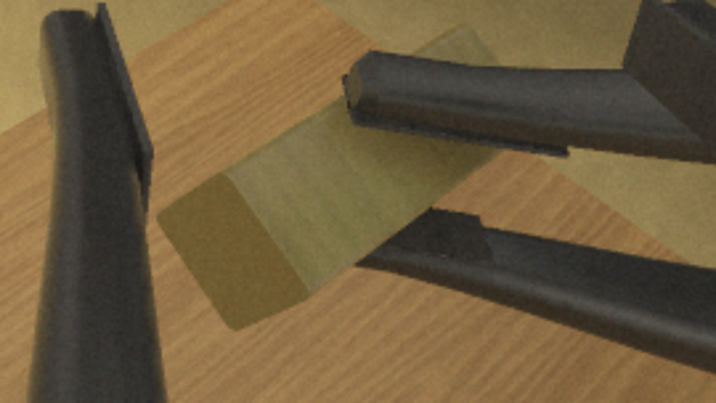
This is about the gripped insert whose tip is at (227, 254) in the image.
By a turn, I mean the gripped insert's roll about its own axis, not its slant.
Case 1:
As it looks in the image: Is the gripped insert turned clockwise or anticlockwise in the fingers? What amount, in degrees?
23° clockwise

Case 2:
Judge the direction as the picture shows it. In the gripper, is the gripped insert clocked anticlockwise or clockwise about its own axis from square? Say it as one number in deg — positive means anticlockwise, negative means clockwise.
-23

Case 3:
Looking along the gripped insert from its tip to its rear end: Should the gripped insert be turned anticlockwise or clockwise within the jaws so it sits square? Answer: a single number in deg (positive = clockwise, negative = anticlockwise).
-23

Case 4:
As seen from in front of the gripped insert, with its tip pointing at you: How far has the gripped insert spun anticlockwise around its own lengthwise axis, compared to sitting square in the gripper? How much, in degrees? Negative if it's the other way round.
-23
